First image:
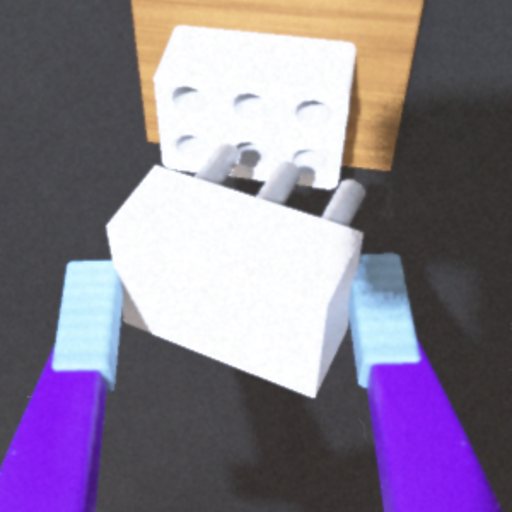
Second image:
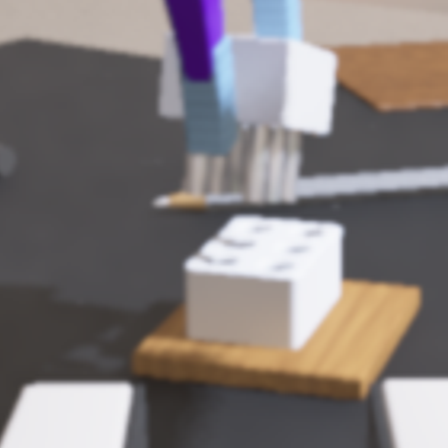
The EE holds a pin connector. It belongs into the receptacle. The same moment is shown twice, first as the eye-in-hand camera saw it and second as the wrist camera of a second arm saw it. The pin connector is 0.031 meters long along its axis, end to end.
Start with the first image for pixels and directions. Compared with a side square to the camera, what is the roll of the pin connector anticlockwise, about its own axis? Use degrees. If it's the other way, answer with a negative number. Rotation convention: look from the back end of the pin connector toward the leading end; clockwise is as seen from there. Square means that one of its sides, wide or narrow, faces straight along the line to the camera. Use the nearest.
20
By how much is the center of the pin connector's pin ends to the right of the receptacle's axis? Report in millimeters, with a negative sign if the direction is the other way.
9.9
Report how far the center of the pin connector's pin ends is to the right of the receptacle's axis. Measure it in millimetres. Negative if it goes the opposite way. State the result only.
9.9
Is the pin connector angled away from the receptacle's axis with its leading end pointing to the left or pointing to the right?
Right
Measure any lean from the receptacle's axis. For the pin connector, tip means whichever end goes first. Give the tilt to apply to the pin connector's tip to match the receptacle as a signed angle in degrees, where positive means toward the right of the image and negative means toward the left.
-15°
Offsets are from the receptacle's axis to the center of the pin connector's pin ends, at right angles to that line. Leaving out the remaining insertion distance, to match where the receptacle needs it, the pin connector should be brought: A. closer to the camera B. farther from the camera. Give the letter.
A
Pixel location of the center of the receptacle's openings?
(249, 134)
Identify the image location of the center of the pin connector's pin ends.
(287, 195)
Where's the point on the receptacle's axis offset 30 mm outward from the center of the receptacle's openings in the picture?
(218, 247)
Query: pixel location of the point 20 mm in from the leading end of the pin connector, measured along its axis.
(241, 268)
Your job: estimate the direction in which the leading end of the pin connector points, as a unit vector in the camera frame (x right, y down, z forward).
[0.44, -0.67, 0.59]
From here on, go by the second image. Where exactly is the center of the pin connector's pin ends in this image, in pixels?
(241, 197)
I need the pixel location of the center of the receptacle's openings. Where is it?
(265, 245)
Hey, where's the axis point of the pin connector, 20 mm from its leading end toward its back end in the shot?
(249, 99)
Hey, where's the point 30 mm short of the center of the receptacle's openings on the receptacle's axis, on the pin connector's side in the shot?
(265, 106)
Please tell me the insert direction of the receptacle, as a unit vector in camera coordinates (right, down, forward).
[0.00, 0.91, 0.41]
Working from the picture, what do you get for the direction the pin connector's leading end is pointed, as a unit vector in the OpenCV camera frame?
[-0.09, 0.98, 0.18]
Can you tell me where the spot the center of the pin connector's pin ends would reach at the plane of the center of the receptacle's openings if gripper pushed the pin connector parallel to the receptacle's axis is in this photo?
(241, 258)
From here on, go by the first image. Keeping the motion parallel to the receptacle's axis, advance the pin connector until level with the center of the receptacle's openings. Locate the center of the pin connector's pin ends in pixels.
(297, 148)
